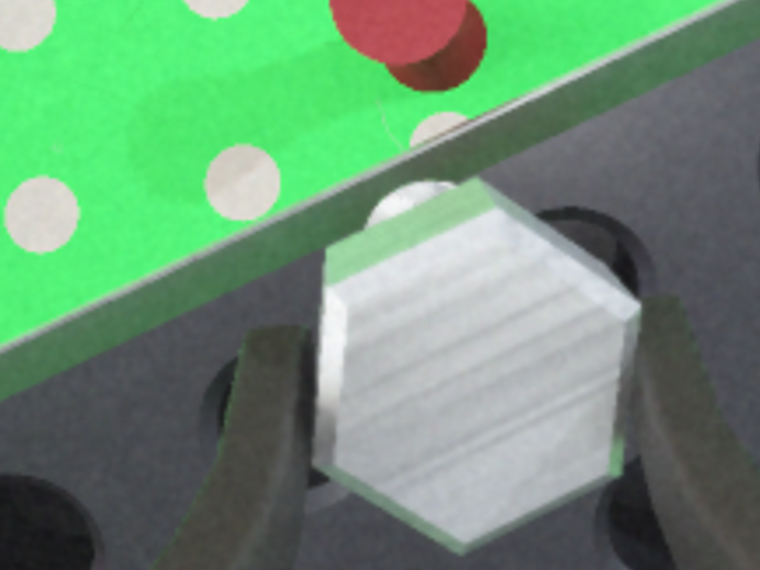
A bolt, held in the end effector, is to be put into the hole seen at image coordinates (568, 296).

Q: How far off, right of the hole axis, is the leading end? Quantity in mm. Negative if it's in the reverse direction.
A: -15.1

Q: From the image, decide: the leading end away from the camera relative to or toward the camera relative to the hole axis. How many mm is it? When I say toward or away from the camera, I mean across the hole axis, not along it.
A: 8.9 mm toward

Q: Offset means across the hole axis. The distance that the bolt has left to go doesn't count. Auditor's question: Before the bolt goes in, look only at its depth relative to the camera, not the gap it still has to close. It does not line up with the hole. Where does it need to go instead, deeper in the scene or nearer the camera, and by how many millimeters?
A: Deeper in the scene, 8.9 mm

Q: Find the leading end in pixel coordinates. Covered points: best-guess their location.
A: (428, 245)

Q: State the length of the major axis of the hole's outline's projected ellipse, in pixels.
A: 149

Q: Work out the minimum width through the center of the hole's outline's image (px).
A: 142

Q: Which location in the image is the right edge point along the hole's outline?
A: (641, 284)

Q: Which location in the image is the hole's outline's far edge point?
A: (578, 366)

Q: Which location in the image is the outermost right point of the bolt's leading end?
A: (490, 233)

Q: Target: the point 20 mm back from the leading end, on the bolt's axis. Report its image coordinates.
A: (446, 294)

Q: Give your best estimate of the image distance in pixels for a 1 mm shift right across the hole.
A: 8.5

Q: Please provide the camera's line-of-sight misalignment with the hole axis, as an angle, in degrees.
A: 18

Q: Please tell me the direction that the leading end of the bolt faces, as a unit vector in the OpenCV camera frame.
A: [-0.16, -0.15, 0.98]

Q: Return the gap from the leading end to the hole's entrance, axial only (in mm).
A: 0.9

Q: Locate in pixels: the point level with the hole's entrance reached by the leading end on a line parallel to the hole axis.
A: (428, 243)

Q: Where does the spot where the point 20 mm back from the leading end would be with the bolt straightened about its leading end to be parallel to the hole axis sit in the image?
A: (425, 295)
